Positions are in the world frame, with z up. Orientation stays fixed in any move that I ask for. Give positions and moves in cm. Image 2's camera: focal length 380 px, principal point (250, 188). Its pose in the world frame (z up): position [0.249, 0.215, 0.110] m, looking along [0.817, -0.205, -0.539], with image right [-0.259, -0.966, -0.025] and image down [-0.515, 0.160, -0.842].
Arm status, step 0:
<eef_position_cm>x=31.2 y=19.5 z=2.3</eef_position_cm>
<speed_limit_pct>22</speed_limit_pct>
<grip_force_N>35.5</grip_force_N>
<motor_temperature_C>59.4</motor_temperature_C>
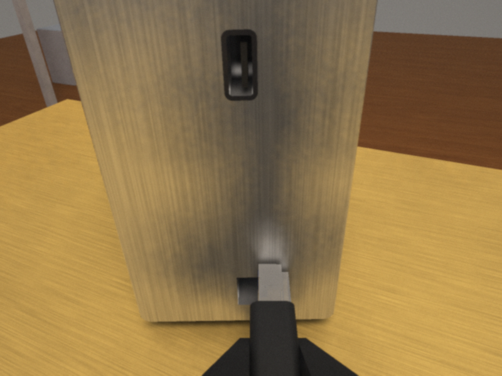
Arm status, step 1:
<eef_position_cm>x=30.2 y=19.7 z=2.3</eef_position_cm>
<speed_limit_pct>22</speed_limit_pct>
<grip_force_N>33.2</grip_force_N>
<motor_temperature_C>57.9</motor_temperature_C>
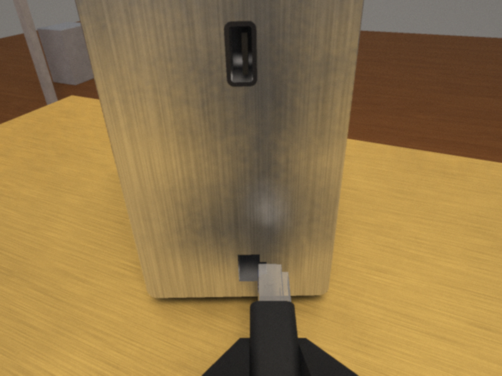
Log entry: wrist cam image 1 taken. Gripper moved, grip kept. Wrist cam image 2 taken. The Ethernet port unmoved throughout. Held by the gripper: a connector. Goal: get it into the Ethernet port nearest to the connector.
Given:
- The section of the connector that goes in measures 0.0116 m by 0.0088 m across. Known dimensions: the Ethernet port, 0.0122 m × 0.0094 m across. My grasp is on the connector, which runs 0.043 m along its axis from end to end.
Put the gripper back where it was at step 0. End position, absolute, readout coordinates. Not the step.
x=31.2 y=19.5 z=2.3
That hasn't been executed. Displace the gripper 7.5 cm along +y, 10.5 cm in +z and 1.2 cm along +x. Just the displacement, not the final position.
x=1.2 y=7.5 z=10.5
